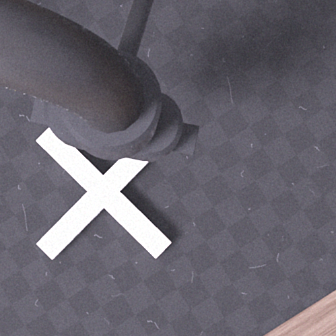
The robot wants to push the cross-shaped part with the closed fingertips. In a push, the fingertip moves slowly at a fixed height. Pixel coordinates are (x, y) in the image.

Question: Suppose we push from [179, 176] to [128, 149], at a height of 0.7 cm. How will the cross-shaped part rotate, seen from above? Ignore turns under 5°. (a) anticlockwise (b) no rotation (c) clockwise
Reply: a
